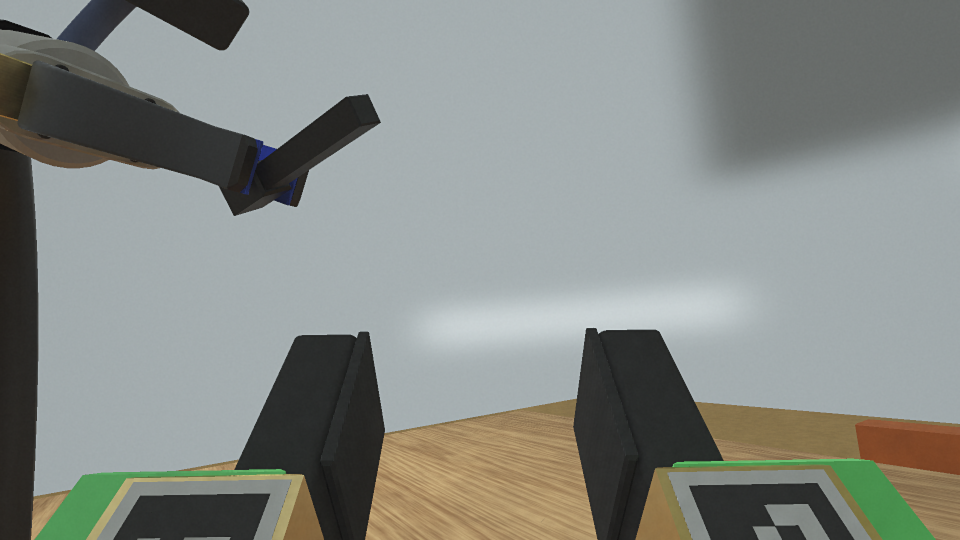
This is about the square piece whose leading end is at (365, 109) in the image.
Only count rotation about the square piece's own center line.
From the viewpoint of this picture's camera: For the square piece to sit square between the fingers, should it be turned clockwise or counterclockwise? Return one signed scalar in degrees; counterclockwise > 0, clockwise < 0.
-24
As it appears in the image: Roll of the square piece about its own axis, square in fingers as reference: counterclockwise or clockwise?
Counterclockwise
